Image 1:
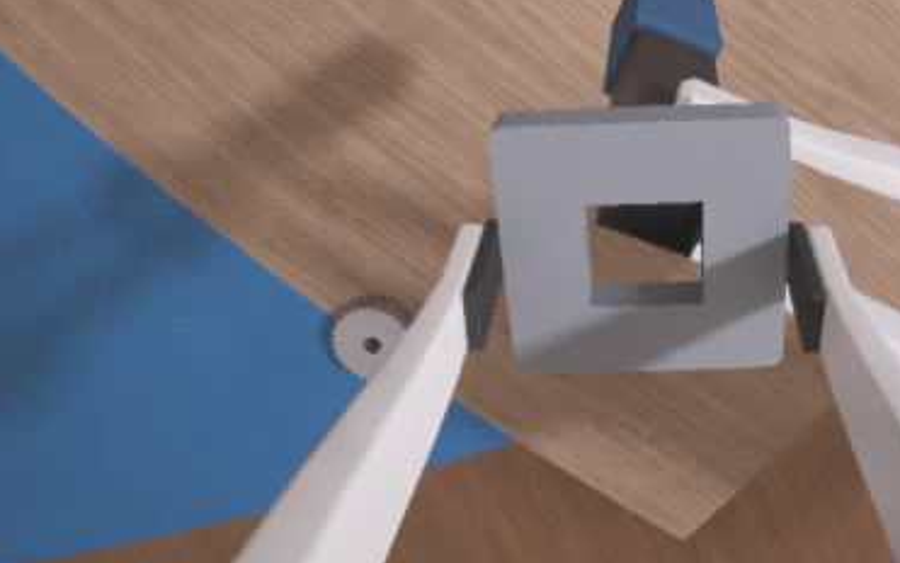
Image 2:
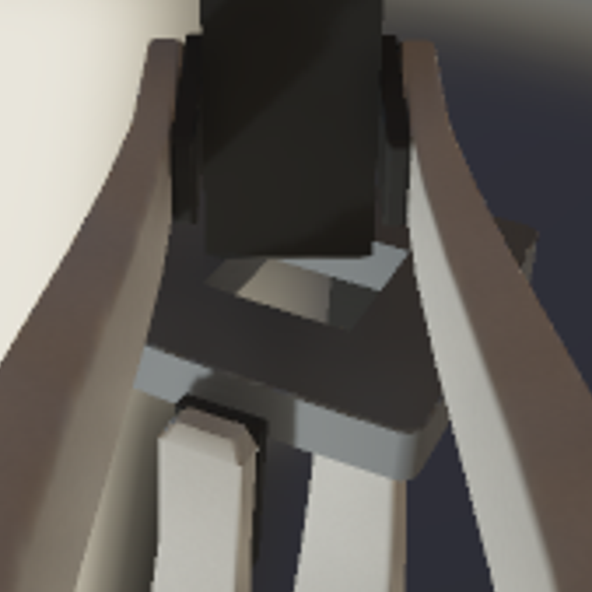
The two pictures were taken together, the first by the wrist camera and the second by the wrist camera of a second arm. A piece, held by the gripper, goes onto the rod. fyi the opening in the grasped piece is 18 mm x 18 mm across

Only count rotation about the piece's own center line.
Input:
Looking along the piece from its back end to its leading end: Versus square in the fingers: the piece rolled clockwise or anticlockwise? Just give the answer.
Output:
Anticlockwise
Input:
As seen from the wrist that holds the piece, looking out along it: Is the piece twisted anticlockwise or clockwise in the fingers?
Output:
Anticlockwise
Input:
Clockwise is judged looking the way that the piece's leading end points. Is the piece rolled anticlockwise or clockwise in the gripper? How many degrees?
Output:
Anticlockwise, 2 degrees
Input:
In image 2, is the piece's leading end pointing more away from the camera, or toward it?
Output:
Toward
